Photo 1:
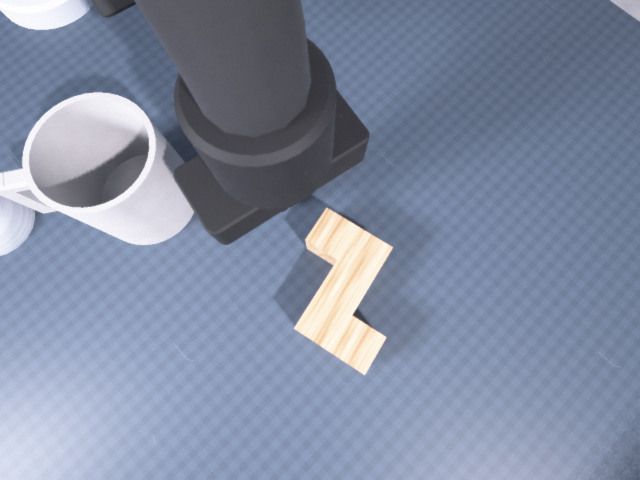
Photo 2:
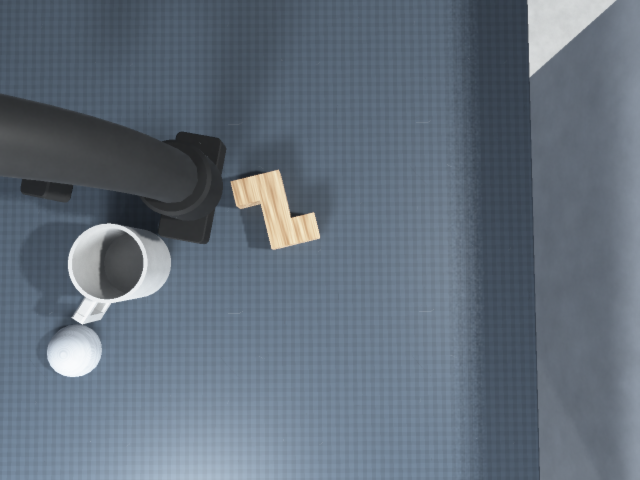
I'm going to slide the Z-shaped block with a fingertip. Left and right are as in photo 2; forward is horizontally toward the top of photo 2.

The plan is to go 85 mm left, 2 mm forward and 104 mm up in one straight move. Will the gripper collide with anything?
No.
